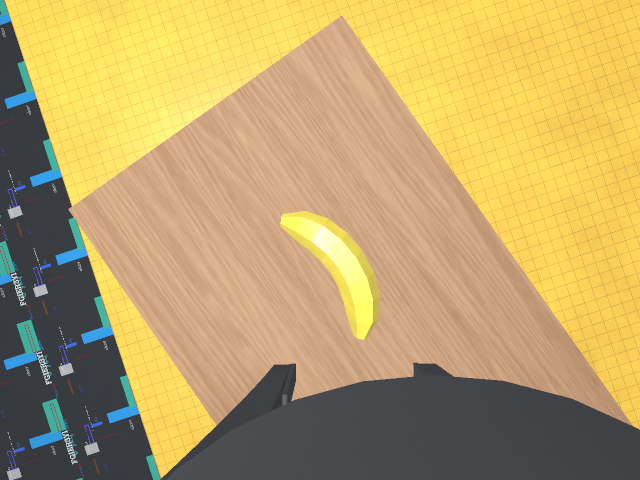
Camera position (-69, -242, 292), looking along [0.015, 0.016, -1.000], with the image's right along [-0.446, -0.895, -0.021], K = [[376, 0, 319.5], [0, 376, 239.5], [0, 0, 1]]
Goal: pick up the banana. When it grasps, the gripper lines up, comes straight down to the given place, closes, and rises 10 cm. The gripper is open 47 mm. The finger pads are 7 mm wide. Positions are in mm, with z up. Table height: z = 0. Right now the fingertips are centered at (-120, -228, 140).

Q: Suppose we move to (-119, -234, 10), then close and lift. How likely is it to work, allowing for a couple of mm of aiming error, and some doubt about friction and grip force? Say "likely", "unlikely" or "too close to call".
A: too close to call

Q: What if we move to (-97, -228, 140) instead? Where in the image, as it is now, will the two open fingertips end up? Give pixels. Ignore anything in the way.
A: (271, 321) and (387, 320)

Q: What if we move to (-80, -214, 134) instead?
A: (226, 296) and (337, 294)

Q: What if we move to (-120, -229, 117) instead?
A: (302, 353) and (404, 353)

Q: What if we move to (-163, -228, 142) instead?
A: (343, 470) and (463, 470)

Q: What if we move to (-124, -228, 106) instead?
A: (305, 354) and (400, 353)

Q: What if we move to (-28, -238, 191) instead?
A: (161, 114) and (333, 111)

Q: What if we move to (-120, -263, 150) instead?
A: (378, 339) and (504, 338)

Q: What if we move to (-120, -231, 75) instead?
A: (310, 331) and (392, 330)
